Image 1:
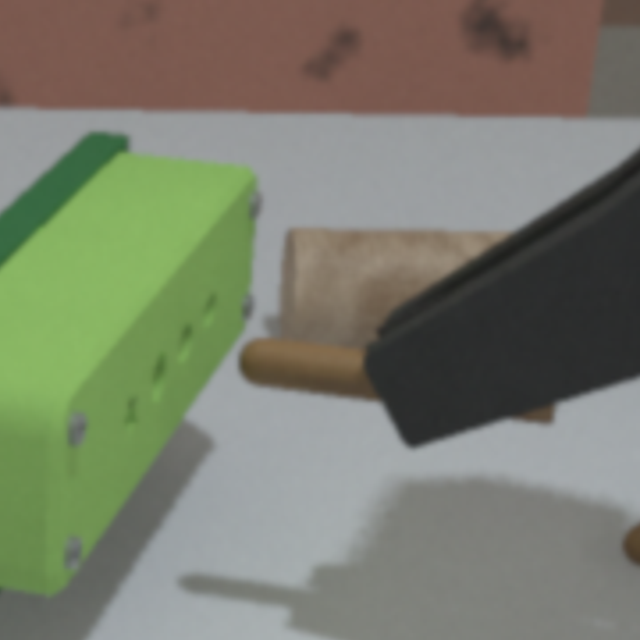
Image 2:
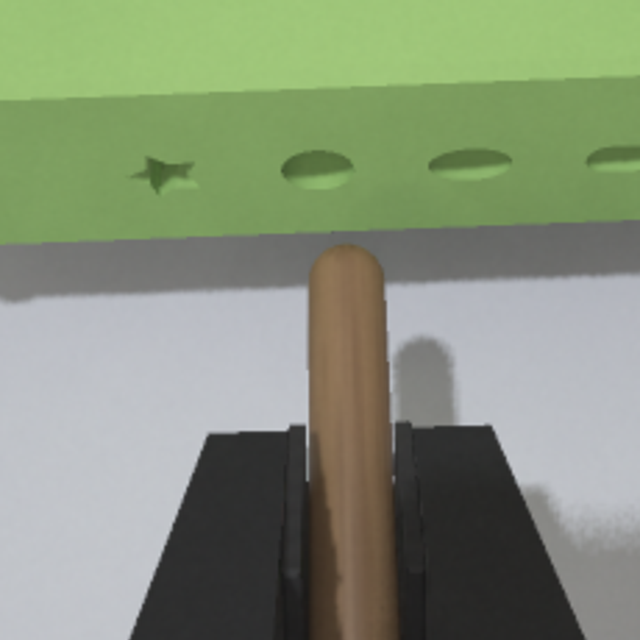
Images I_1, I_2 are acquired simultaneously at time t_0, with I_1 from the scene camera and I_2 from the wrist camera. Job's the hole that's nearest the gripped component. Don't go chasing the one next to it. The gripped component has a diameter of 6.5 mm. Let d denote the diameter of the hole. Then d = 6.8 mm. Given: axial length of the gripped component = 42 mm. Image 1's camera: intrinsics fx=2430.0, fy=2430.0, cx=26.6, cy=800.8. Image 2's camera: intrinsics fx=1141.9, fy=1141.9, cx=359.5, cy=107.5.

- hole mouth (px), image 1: (159, 377)
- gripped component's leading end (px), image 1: (238, 359)
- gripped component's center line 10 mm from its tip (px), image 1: (312, 368)
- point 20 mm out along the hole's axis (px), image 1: (305, 397)
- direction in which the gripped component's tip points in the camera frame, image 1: [-0.95, -0.17, 0.25]
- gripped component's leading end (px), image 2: (345, 249)
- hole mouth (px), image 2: (318, 170)
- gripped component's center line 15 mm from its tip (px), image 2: (349, 417)
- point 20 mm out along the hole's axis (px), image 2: (319, 372)
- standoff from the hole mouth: 10 mm
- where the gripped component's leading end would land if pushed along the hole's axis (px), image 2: (343, 151)
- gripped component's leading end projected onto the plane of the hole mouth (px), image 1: (165, 349)

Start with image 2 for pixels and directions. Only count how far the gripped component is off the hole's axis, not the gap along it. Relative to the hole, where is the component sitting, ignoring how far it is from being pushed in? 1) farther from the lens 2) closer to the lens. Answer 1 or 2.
2

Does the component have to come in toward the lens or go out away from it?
out

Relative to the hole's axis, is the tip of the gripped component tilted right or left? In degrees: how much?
0°

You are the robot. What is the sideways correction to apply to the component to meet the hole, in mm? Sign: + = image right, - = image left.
-2 mm

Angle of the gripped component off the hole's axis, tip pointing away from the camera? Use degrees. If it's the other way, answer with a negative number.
0
